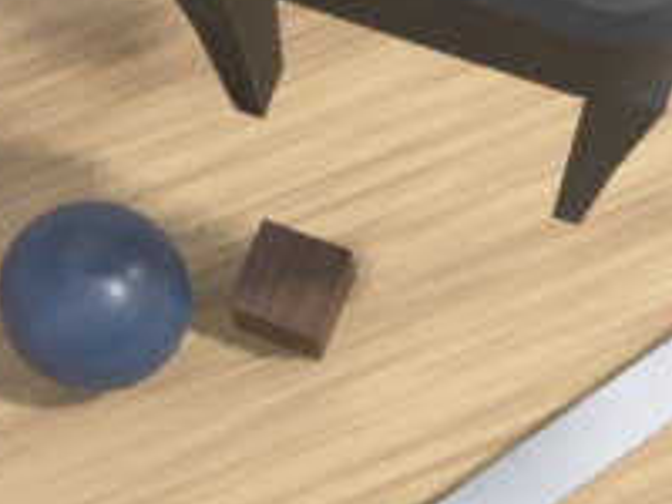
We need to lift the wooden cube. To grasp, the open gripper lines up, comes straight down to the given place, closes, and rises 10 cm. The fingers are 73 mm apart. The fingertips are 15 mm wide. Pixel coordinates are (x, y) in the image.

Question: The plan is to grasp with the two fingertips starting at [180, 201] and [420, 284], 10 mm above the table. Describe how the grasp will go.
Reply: It's held firmly, and lifts cleanly.
